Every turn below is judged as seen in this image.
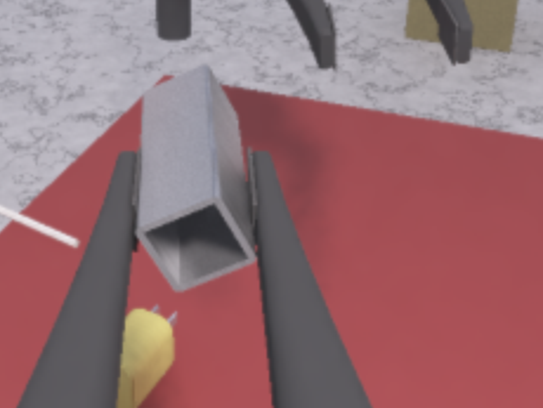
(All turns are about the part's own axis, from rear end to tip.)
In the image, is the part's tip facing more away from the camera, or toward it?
away

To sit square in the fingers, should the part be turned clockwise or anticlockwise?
clockwise
